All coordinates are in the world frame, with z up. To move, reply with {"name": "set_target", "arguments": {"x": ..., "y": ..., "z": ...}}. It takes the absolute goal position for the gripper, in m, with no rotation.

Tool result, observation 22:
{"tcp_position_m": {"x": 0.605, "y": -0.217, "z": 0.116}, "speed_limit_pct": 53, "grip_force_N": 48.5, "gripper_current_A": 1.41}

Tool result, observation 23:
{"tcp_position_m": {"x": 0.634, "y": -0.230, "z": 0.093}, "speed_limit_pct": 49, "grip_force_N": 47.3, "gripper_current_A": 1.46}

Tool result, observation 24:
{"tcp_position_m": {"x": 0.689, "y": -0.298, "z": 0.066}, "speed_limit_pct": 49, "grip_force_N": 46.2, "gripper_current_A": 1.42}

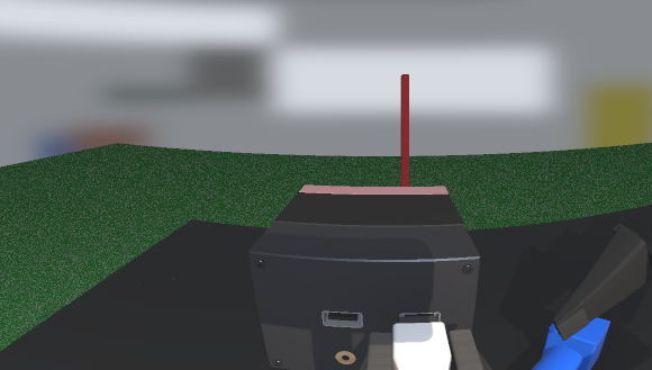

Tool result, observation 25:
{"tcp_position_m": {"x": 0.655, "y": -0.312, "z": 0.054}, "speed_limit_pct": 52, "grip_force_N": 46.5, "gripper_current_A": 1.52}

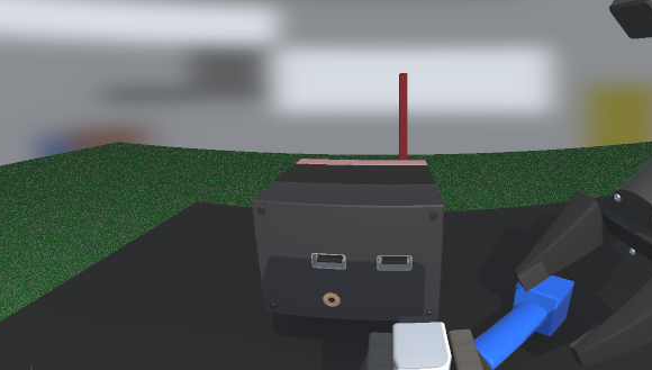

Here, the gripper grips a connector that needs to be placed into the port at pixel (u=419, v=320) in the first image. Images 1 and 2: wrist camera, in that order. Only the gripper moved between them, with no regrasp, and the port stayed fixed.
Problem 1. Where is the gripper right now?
{"x": 0.655, "y": -0.312, "z": 0.054}
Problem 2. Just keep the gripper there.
{"name": "set_target", "arguments": {"x": 0.655, "y": -0.312, "z": 0.054}}
